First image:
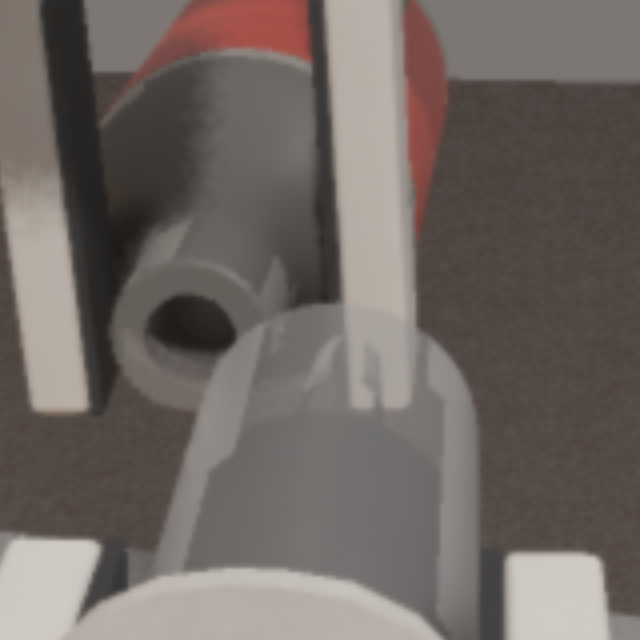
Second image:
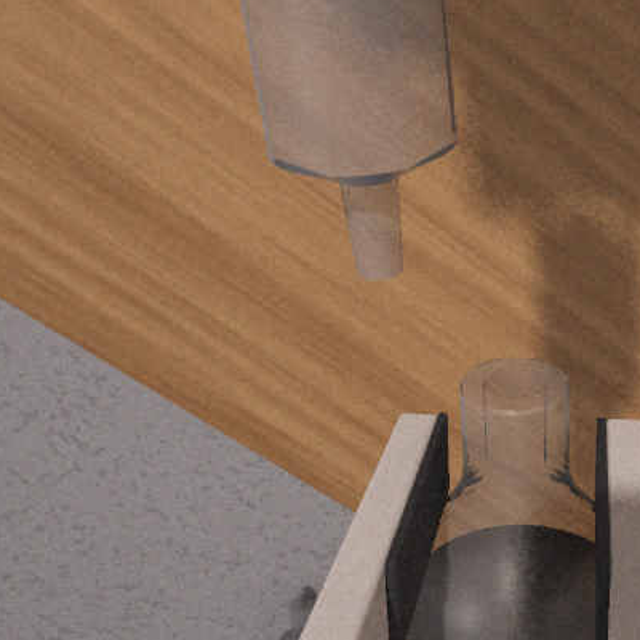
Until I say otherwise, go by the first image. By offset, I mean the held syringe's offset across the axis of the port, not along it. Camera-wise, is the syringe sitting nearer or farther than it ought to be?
nearer
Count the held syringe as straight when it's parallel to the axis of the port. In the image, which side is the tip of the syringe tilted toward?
Left
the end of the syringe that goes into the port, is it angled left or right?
left
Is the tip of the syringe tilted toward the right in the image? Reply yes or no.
no
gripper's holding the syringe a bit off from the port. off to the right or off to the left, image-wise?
to the right
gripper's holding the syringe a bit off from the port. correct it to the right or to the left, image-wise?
to the left
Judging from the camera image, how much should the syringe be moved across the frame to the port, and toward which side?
11 mm toward the left
